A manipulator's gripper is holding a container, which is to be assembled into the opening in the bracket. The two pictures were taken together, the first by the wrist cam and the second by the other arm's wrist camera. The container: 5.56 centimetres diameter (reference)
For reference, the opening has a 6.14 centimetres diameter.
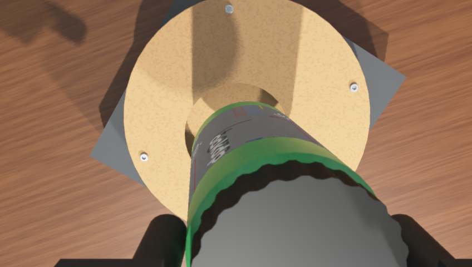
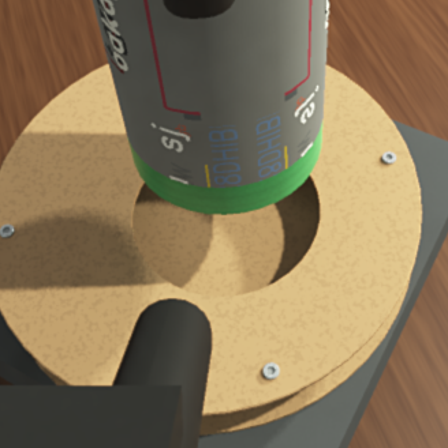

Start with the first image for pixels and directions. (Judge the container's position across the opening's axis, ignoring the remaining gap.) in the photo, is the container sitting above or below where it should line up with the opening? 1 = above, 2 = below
2
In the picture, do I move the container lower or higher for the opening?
Move it higher in the picture.
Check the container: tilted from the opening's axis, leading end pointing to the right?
No
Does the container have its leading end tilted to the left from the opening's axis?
Yes
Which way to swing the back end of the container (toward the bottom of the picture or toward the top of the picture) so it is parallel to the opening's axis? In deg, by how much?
Up, 1°
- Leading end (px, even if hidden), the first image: (247, 155)
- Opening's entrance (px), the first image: (237, 135)
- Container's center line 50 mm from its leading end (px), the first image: (263, 192)
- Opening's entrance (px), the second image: (225, 209)
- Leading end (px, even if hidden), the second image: (227, 141)
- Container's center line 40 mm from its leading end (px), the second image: (217, 39)
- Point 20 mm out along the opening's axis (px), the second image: (220, 175)
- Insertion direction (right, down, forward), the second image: [0.04, 0.59, 0.81]
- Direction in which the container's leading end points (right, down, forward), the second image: [0.02, 0.65, 0.76]
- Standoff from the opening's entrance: 31.9 mm
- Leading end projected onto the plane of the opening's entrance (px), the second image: (234, 198)
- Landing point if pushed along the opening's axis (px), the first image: (244, 140)
